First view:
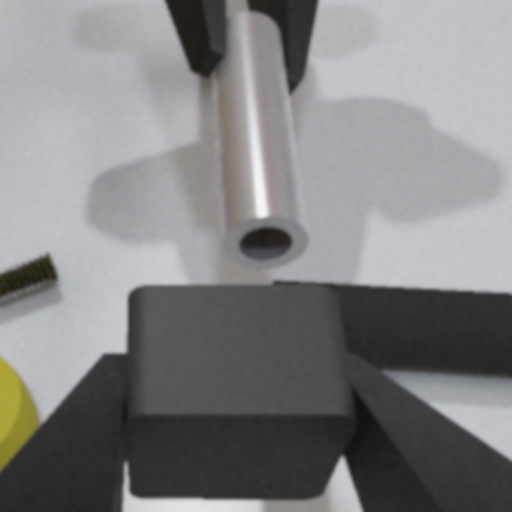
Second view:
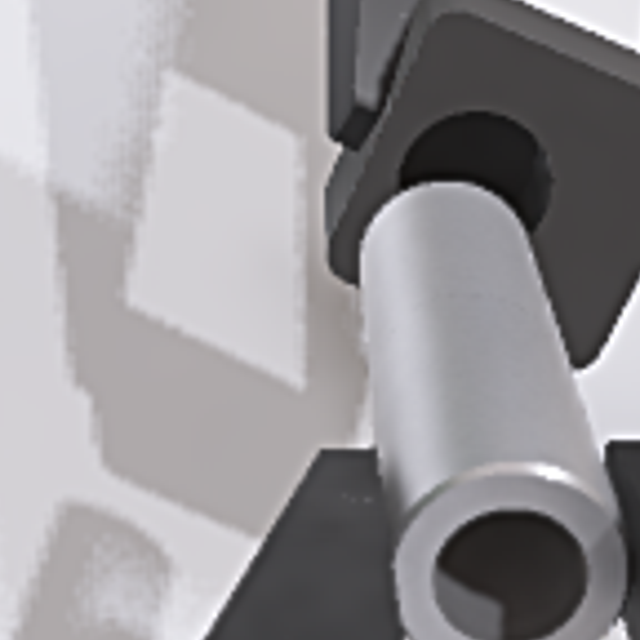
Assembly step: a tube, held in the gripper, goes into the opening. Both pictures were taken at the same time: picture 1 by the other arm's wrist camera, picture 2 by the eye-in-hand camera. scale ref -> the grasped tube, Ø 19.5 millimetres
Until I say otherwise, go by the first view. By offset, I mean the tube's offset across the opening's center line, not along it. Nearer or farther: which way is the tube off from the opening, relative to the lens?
Farther
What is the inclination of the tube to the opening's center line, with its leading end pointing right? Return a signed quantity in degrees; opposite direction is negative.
0
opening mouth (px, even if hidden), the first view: (252, 342)
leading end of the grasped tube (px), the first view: (265, 244)
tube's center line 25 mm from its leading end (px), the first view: (257, 164)
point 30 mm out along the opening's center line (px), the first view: (243, 229)
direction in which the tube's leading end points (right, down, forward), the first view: [0.00, 0.82, -0.57]
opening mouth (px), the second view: (474, 186)
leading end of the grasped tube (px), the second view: (444, 263)
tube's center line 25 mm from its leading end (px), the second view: (462, 346)
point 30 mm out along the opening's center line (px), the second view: (496, 265)
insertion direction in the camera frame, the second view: [-0.02, -0.36, 0.93]
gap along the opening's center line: 28.0 mm
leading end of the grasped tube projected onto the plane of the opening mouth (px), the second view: (429, 189)
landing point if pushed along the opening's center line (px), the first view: (276, 349)
